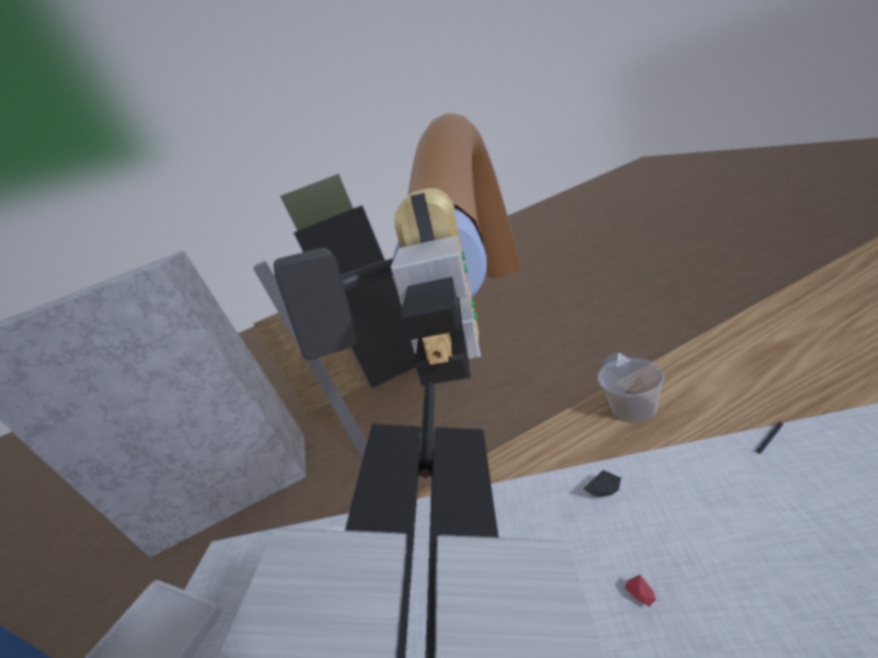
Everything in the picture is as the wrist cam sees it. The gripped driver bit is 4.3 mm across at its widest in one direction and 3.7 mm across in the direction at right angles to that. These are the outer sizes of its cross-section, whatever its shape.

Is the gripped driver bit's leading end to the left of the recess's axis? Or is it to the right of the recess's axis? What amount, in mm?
2.3 mm left
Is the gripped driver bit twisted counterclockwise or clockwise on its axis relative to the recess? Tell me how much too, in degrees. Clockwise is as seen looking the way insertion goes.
Hard to tell from this view: somewhere between 34° clockwise and 4° clockwise. I'd look again from closer, or from another side.
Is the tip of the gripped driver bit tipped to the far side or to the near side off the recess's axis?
near side
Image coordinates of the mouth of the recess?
[436, 355]
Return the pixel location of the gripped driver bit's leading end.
[429, 386]
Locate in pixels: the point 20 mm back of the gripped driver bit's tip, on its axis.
[427, 425]
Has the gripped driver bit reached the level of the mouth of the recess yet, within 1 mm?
no
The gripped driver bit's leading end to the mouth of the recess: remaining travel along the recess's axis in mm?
25.1 mm
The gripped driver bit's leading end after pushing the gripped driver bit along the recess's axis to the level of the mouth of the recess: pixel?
[431, 353]
